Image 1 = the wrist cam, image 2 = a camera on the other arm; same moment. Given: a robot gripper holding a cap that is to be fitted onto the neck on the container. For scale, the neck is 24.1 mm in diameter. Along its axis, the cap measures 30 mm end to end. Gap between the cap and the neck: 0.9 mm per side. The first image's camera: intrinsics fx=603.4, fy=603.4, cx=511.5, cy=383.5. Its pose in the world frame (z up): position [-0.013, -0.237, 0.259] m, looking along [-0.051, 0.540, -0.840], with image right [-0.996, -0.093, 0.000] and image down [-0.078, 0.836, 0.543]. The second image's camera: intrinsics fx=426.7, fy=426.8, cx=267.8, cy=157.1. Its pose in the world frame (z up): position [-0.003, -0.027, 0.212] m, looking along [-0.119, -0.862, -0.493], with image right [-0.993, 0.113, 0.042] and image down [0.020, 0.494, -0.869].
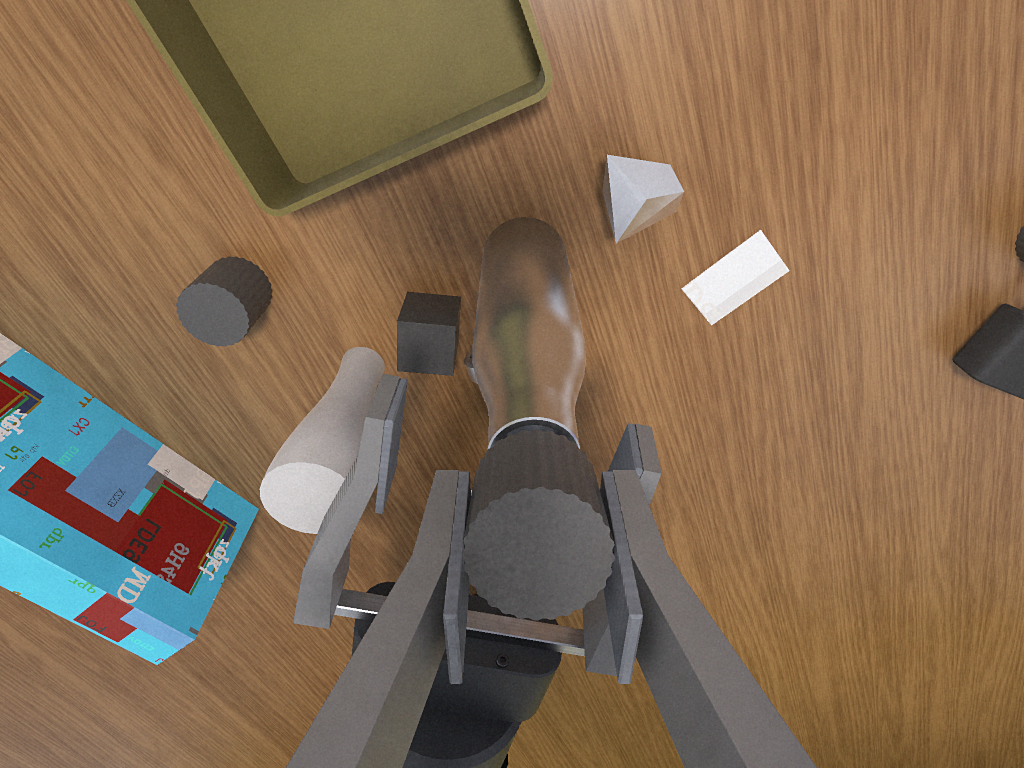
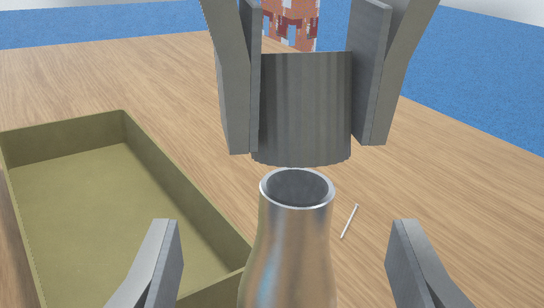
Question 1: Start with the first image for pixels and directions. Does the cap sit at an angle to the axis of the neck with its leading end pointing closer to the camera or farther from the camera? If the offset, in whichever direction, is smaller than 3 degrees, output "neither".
farther

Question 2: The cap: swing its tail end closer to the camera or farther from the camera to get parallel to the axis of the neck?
farther
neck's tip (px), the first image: [533, 455]
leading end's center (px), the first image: [535, 486]
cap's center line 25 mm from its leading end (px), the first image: [537, 542]
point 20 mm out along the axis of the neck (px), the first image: [536, 511]
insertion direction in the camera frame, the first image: [0.00, -0.54, 0.84]
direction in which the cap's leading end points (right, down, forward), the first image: [0.02, -0.29, 0.96]
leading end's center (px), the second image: [300, 154]
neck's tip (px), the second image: [297, 185]
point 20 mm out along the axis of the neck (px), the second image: [302, 128]
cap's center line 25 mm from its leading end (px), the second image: [299, 70]
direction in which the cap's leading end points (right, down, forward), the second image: [0.03, 0.97, 0.24]
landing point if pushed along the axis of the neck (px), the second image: [297, 186]
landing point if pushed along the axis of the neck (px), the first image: [533, 456]

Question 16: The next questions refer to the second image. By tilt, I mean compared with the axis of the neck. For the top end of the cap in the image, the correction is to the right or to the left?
right

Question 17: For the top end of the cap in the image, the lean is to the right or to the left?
left
